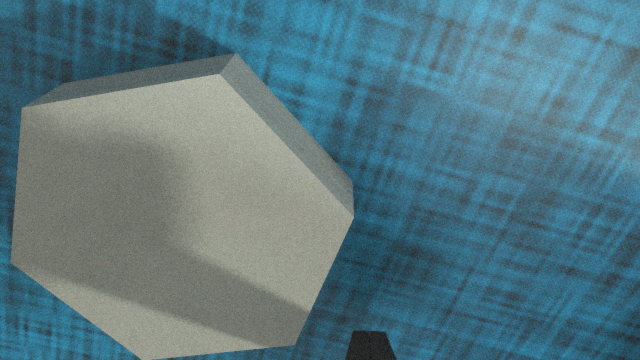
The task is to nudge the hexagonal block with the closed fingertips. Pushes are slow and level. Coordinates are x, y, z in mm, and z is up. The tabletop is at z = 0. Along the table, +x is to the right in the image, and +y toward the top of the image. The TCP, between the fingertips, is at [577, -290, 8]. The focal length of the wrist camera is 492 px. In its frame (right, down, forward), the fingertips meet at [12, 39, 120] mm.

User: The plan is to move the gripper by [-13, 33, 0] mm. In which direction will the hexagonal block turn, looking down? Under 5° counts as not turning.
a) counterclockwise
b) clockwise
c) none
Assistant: a

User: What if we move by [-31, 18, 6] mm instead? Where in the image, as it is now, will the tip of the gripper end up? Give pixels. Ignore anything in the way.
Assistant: [230, 297]

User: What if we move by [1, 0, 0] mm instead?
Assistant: [374, 341]

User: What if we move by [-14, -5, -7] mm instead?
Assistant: [313, 334]
